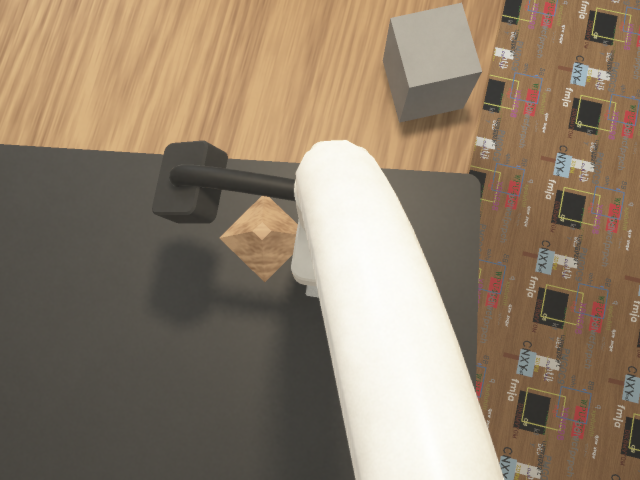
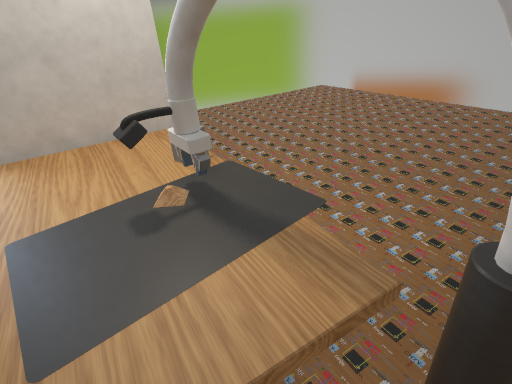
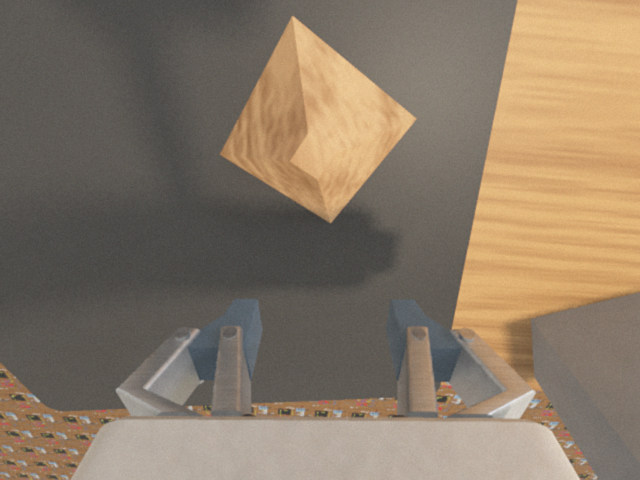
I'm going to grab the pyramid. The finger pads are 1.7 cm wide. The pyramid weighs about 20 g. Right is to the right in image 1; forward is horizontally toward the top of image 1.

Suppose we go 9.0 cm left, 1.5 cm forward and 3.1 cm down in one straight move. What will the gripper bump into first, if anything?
Nothing
